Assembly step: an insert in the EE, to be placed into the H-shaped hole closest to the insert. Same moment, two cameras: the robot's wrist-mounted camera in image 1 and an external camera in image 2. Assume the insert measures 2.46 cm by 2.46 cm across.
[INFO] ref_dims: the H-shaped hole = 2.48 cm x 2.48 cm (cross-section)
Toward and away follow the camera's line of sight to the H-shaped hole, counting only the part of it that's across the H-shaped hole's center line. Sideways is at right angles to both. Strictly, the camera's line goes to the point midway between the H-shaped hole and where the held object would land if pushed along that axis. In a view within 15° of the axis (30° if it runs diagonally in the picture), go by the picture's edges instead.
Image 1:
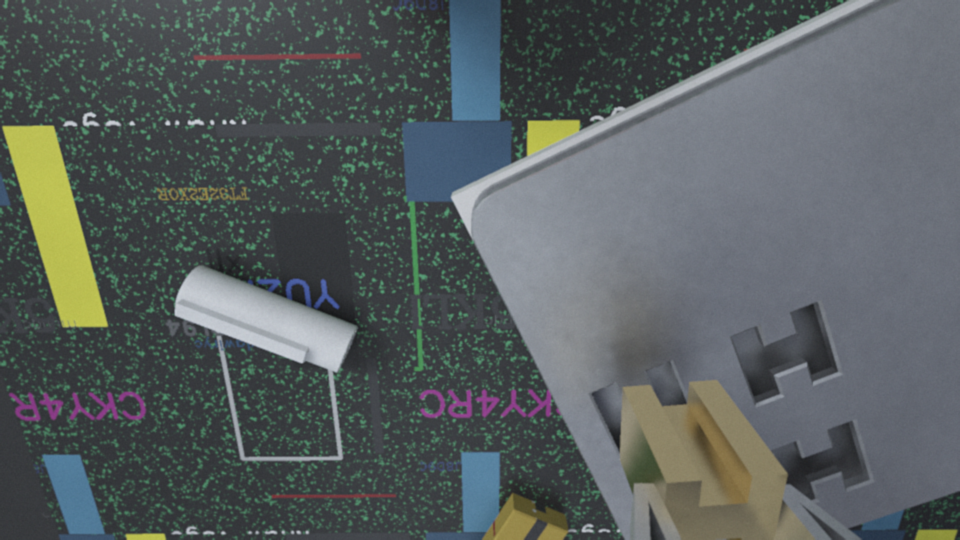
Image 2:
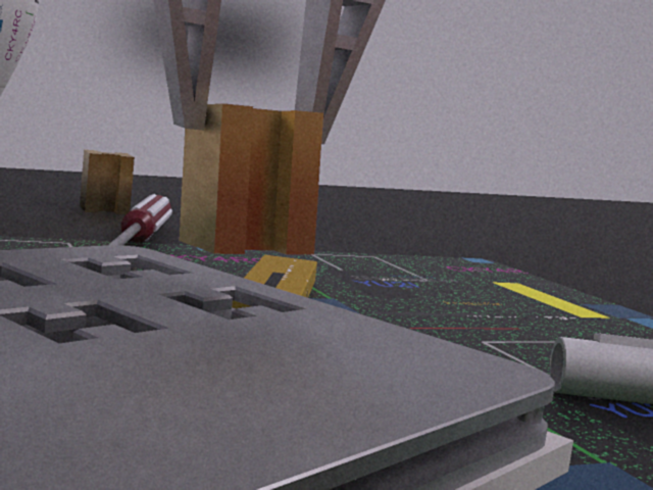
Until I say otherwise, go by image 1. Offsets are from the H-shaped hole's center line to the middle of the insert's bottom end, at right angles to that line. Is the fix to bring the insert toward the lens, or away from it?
Away from the lens, 5.9 mm.
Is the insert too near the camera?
Yes
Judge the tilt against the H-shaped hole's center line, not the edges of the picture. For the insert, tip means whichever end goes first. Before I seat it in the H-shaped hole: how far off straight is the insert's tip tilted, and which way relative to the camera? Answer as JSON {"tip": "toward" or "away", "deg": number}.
{"tip": "toward", "deg": 4}
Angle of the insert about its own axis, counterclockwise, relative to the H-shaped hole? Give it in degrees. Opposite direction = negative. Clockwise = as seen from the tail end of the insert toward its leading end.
-21
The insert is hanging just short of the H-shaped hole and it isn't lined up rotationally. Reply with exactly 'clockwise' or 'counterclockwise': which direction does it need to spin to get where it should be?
counterclockwise
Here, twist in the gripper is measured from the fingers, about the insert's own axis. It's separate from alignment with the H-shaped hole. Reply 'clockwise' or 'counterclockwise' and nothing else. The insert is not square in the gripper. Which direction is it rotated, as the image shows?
counterclockwise
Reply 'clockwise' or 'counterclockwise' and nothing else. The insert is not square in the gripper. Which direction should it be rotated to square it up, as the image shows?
clockwise
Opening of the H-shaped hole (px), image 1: (645, 411)
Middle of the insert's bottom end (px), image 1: (666, 421)
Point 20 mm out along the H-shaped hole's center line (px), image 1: (667, 455)
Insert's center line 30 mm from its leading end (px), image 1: (715, 512)
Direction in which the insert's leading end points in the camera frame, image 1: [-0.02, -0.39, 0.92]
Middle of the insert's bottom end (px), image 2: (245, 247)
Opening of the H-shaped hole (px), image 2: (232, 301)
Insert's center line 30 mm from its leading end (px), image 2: (252, 120)
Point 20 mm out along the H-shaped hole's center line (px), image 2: (240, 222)
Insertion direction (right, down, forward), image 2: [-0.12, 0.98, 0.15]
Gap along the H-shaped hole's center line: 15.0 mm
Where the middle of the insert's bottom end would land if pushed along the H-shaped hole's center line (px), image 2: (238, 308)
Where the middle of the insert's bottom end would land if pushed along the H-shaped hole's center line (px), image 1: (649, 390)
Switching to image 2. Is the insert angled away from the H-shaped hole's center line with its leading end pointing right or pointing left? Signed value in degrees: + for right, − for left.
3
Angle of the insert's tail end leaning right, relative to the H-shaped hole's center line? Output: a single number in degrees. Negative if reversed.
-3
